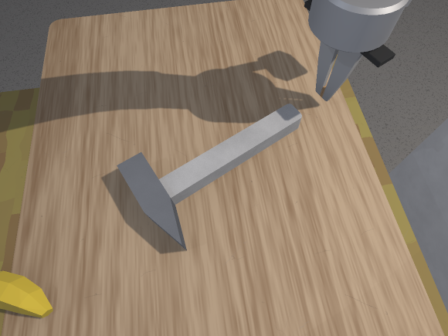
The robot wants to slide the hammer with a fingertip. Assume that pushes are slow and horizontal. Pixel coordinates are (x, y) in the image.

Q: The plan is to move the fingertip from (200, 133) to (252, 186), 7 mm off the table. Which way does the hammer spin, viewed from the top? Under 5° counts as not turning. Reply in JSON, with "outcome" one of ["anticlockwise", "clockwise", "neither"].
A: {"outcome": "clockwise"}
